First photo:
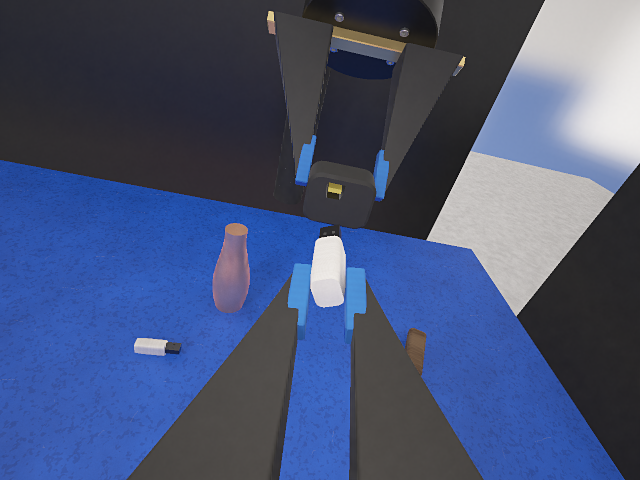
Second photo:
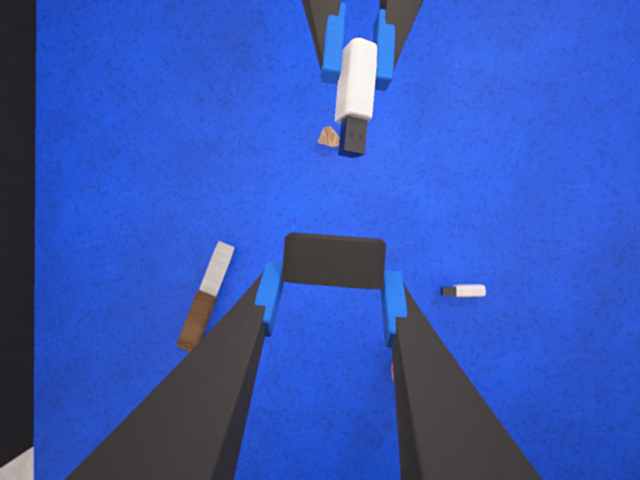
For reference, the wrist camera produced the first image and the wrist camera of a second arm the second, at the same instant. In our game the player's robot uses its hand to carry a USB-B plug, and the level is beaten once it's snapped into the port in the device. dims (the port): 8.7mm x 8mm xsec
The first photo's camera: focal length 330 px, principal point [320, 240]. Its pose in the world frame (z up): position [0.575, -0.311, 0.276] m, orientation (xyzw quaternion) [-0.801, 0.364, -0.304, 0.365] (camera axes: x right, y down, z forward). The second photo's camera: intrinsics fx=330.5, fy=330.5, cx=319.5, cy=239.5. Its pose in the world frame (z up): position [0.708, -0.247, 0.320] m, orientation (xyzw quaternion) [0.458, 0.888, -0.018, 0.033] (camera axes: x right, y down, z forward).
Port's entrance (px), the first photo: [334, 191]
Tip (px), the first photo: [331, 233]
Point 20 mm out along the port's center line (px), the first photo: [333, 212]
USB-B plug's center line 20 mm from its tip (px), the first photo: [329, 261]
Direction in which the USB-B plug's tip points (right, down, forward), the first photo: [0.07, -0.55, 0.83]
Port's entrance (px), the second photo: [345, 236]
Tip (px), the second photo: [349, 154]
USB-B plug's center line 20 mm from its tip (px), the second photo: [354, 97]
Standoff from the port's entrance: 28.8 mm
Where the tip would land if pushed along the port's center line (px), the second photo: [343, 237]
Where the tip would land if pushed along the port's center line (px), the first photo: [333, 199]
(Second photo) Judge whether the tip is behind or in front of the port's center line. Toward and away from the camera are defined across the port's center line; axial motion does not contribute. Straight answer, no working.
Behind
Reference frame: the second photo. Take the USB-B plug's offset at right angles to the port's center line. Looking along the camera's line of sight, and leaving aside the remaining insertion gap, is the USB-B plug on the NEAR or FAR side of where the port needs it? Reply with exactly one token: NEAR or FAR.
FAR
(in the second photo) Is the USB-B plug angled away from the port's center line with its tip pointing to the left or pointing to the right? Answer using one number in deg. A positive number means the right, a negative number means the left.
-1
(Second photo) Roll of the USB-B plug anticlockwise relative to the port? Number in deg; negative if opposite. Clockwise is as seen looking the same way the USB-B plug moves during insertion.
+26
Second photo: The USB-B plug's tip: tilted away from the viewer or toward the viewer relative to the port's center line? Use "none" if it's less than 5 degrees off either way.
none
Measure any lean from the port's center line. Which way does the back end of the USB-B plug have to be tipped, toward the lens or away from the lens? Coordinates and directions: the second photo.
Away from the lens
